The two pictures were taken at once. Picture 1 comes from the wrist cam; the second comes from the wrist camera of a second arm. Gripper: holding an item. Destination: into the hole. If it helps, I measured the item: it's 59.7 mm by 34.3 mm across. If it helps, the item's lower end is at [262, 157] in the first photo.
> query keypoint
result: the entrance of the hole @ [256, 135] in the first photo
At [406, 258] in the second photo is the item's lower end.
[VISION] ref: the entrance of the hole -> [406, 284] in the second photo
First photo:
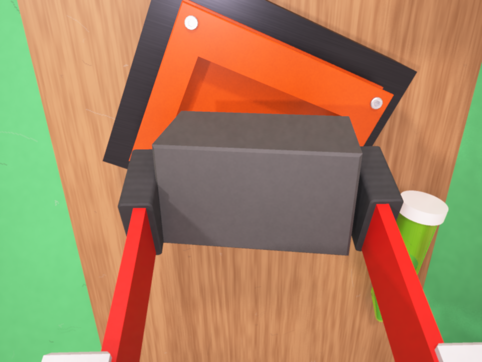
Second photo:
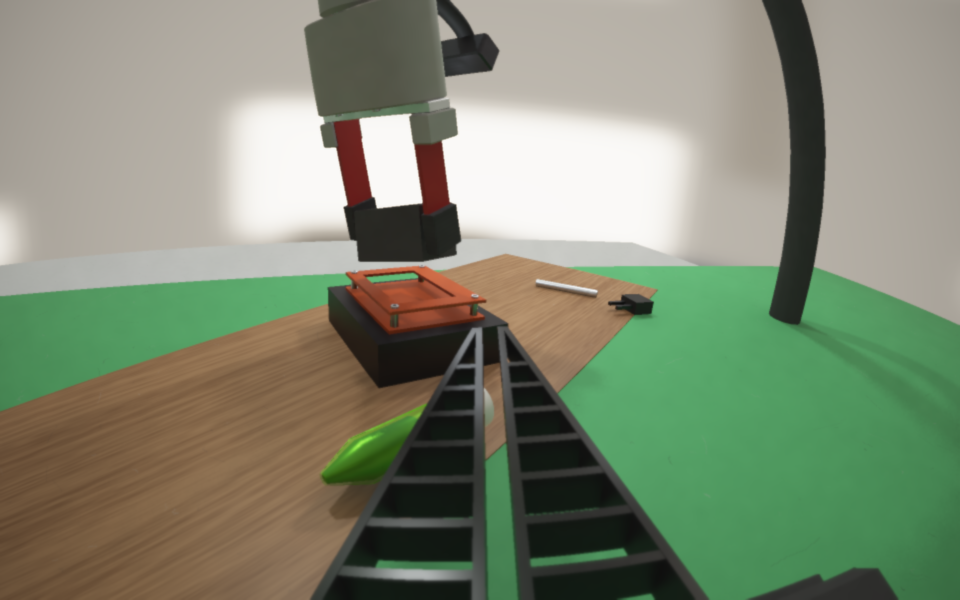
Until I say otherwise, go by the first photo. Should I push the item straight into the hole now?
No. Swing the item's back end 10° to the right and 4° away from the viewer, pivoting on its leading end. Roll it 23° clockwise, as seen from its back end. Then slide it straight in.
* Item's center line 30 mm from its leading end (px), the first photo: [255, 194]
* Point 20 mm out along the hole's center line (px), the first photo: [261, 155]
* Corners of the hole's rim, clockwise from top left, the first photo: [198, 56], [350, 119], [304, 200], [163, 150]
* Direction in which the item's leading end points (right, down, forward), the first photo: [0.13, -0.44, 0.89]
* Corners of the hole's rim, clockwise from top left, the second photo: [362, 274], [413, 270], [456, 296], [397, 303]
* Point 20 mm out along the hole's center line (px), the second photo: [407, 256]
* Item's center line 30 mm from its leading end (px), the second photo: [402, 214]
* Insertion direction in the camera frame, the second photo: [-0.08, 0.94, 0.32]
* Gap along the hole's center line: 19 mm
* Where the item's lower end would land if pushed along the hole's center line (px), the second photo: [405, 285]
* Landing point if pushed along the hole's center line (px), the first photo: [257, 138]
